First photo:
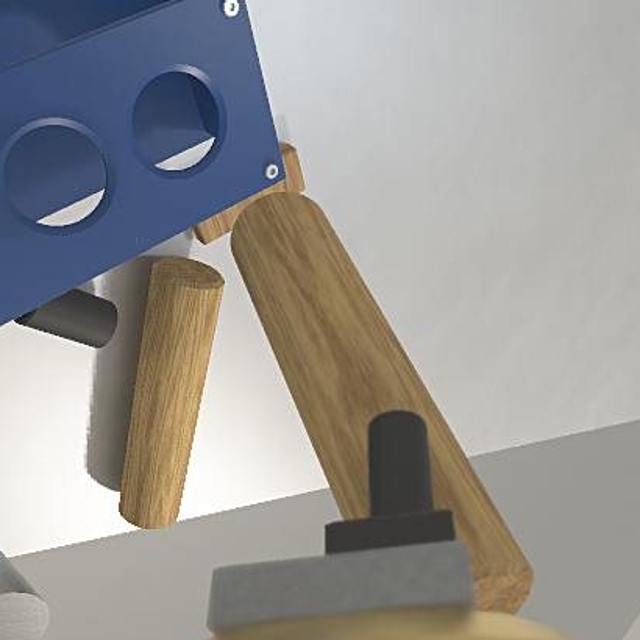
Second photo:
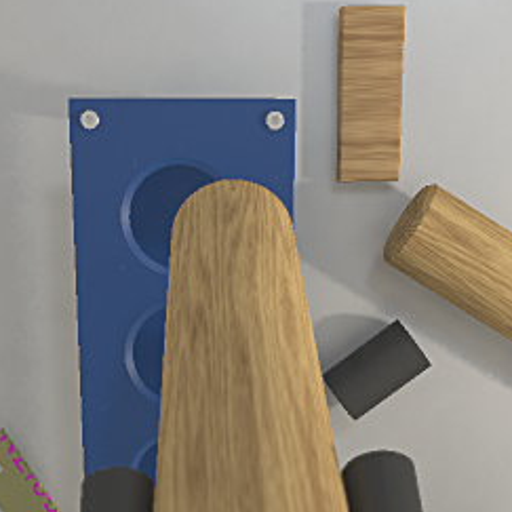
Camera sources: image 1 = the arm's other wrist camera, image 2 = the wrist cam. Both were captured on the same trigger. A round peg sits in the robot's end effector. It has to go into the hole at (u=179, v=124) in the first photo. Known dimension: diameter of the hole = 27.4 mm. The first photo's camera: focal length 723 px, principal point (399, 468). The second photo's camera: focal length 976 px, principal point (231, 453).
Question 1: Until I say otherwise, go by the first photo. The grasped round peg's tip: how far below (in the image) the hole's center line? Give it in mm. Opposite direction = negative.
9.2
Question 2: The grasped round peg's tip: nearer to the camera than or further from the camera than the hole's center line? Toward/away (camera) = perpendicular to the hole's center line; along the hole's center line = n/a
Further
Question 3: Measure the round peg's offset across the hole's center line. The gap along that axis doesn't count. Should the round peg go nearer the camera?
Yes
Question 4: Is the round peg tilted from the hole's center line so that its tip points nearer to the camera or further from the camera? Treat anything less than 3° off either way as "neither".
Further
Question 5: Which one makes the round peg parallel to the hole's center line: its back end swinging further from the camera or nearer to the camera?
Further
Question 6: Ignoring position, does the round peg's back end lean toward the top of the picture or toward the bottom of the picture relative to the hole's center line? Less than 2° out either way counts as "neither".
Down
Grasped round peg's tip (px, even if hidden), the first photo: (279, 235)
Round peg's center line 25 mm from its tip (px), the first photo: (306, 290)
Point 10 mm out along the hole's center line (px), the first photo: (196, 136)
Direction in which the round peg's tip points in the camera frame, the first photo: [-0.37, -0.73, 0.57]
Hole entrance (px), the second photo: (179, 217)
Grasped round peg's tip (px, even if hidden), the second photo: (232, 236)
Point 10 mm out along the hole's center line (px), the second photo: (177, 219)
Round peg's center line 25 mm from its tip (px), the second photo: (235, 285)
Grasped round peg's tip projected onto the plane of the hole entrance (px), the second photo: (231, 223)
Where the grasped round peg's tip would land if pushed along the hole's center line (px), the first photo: (190, 171)
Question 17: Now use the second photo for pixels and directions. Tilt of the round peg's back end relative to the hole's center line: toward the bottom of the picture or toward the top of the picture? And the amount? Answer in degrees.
19° down
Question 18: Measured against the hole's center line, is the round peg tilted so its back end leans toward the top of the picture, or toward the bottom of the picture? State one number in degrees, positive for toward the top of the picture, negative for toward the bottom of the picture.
-19
